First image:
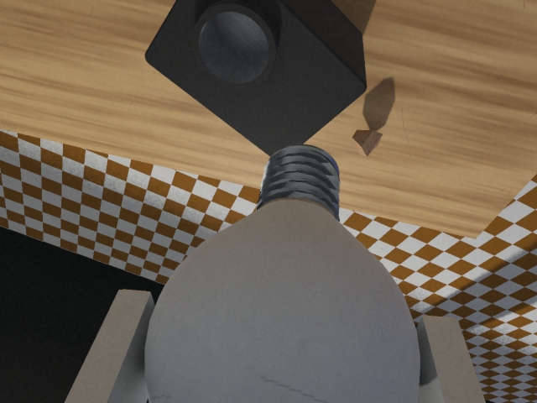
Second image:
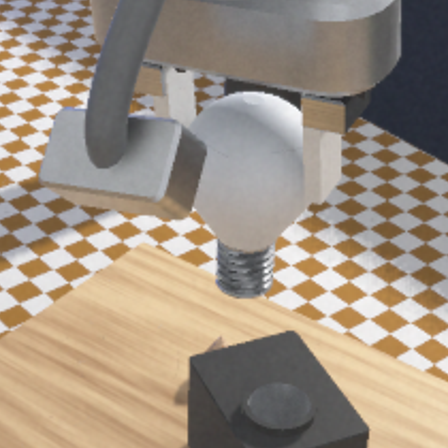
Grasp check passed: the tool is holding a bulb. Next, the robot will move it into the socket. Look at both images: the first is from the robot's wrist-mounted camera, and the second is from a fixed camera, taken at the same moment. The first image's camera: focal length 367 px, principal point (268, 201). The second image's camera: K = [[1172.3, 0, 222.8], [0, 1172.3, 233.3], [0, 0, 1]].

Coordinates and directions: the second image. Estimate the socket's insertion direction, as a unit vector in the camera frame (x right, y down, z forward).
[-0.02, 0.83, 0.56]

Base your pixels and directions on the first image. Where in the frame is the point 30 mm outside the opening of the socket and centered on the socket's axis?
(213, 87)

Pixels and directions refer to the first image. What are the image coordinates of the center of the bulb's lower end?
(302, 172)

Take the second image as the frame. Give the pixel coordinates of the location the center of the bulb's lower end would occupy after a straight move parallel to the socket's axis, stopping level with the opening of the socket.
(241, 350)

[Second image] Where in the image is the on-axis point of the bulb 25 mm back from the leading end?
(246, 235)

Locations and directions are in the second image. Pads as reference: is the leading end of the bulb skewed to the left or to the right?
Left

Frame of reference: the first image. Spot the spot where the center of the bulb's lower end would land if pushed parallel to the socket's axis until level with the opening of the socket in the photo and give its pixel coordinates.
(309, 113)

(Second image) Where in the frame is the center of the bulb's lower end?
(243, 283)

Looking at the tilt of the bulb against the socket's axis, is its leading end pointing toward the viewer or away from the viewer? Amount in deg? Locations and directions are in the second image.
2° toward

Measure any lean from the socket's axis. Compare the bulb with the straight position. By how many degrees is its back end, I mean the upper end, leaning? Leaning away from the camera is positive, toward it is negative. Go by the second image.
+2°

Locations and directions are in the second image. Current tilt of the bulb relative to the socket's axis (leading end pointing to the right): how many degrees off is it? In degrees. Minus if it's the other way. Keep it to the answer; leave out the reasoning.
-1

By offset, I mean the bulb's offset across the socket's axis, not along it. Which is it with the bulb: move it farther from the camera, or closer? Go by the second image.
Move it closer to the camera, 34.7 mm.

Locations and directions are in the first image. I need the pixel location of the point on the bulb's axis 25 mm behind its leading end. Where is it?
(295, 228)

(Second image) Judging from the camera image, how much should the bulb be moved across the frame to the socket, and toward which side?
18.3 mm toward the right

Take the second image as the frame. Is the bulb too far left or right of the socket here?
left

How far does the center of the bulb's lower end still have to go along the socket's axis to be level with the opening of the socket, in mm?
38.2 mm

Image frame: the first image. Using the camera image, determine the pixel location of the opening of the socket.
(233, 50)

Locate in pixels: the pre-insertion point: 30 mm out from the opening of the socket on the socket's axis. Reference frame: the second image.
(283, 350)

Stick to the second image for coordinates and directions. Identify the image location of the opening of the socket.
(279, 403)

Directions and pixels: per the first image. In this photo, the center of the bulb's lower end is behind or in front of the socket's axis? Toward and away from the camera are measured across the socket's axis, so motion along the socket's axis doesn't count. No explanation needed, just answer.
Behind

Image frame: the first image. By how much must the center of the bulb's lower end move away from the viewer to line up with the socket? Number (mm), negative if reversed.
-15.9
